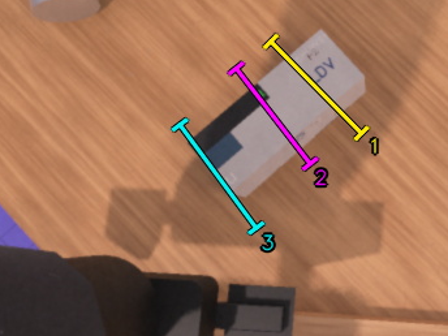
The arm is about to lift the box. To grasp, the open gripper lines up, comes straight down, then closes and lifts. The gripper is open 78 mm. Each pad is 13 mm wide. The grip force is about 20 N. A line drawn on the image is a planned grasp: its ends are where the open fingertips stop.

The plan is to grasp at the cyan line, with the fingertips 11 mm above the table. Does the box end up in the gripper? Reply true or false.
true
